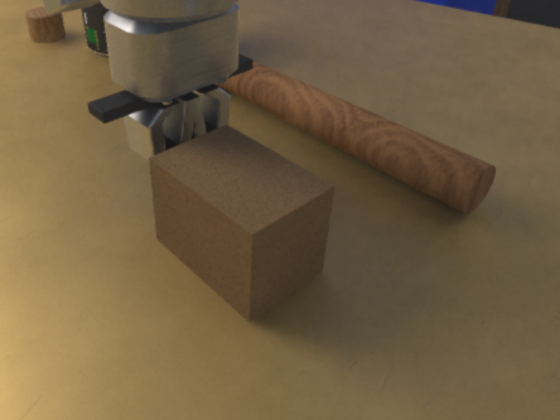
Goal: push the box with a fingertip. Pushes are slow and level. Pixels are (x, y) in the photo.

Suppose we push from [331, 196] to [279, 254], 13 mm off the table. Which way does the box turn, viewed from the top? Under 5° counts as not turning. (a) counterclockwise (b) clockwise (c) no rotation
b
